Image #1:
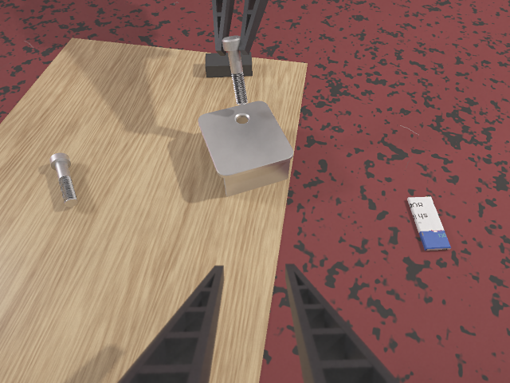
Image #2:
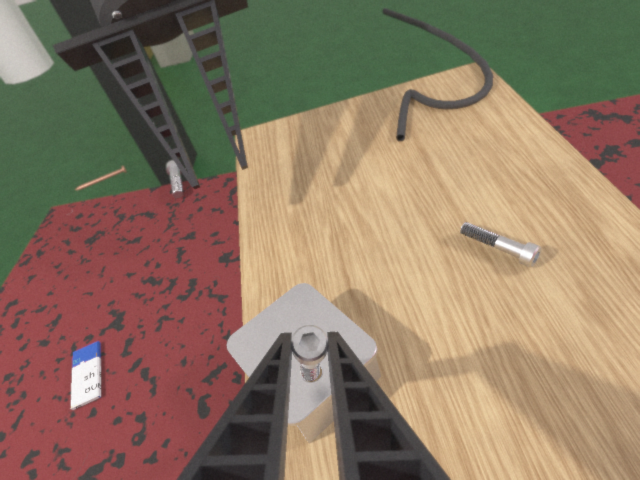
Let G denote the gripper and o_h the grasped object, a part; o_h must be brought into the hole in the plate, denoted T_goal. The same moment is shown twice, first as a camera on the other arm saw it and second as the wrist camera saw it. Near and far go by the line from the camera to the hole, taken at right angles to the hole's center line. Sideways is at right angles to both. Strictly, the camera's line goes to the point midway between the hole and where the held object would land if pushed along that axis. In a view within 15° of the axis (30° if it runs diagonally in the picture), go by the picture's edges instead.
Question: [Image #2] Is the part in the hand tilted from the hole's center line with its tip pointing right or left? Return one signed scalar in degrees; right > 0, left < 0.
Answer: -6
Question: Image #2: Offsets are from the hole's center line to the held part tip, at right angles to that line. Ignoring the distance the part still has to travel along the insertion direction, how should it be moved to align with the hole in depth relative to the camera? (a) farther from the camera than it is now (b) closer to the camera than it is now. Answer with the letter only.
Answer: a
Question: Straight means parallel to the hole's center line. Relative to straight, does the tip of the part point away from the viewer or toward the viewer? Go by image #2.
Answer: away
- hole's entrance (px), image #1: (242, 118)
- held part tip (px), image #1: (242, 102)
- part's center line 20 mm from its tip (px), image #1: (237, 73)
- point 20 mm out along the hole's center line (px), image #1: (241, 95)
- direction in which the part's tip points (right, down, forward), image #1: [0.12, 0.81, 0.57]
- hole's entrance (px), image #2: (311, 371)
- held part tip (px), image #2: (310, 371)
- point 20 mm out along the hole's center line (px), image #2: (300, 347)
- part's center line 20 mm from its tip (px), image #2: (309, 359)
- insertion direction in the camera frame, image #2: [0.22, 0.68, 0.70]
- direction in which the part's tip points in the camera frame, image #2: [-0.02, 0.49, 0.87]
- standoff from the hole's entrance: 9.4 mm
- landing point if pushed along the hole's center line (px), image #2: (315, 382)
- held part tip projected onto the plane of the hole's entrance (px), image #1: (242, 113)
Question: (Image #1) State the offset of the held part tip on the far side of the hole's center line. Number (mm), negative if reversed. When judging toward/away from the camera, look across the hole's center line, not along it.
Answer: +5.4
